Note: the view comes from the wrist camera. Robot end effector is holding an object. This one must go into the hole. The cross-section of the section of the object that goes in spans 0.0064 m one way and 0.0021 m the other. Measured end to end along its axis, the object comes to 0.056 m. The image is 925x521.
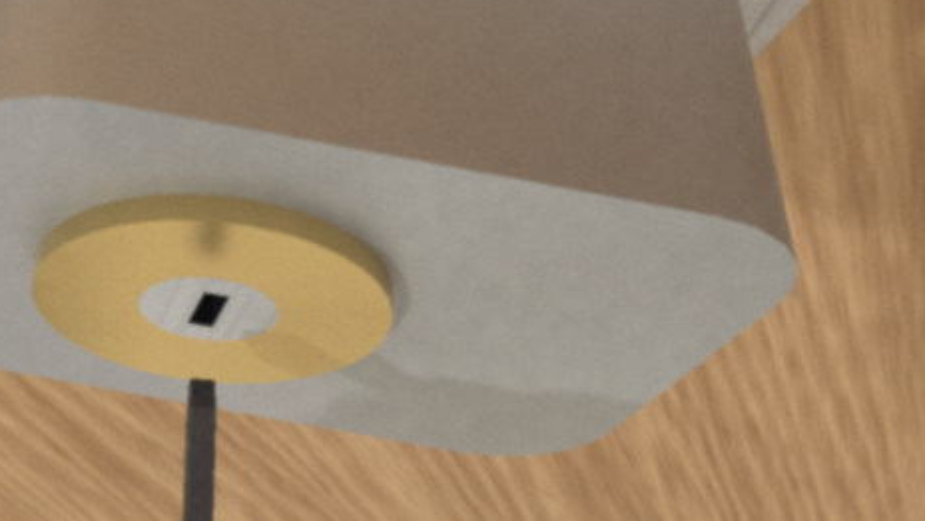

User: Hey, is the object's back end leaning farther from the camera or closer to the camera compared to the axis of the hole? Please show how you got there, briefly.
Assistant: Tip at [201, 382]
10 mm back along its center line: [198, 502]
If it were straight, that would be at [194, 498]
The difference has a component of 4.2 px farther from the camera
At about 4.1 px/mm, that's 4.2 / 4.1 = 1.0 mm
Its back end leans asin(1.0 / 10) = 6° that way, so its tip points closer to the camera
=> farther

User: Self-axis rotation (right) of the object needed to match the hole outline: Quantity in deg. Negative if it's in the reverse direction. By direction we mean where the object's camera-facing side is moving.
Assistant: +8

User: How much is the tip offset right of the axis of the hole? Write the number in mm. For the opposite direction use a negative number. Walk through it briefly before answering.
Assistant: Tip at [201, 382], hole at [208, 309]
Gap along the axis ≈ 6.5 mm
Pushed straight in, it lands at [205, 313]
Its miss has a component of 2.2 px left
Scale that way ≈ 11.34 px/mm
Offset = 2.2 / 11.34 = 0.2 mm
=> -0.2

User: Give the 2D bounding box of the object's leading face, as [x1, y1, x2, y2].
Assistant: [188, 378, 214, 386]

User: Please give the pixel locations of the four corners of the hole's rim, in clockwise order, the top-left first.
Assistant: [204, 291], [230, 296], [212, 327], [187, 322]

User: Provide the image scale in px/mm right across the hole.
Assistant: 11.4

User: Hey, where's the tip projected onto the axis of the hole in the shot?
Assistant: [204, 378]
